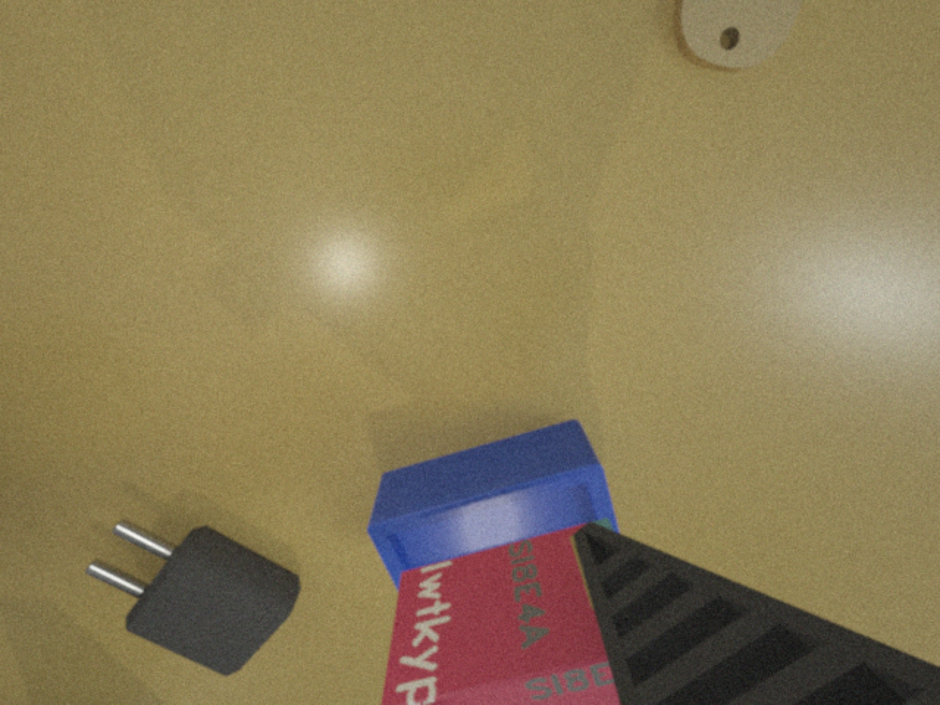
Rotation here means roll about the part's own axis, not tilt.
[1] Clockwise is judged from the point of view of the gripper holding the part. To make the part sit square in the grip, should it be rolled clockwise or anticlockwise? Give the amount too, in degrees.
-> anticlockwise, 29 degrees

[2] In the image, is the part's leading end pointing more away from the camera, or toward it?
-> away

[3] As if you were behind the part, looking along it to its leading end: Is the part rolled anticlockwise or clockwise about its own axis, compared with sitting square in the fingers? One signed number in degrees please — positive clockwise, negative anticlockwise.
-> 29

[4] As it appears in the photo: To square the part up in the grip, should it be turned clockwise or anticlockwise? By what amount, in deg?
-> anticlockwise, 29 degrees
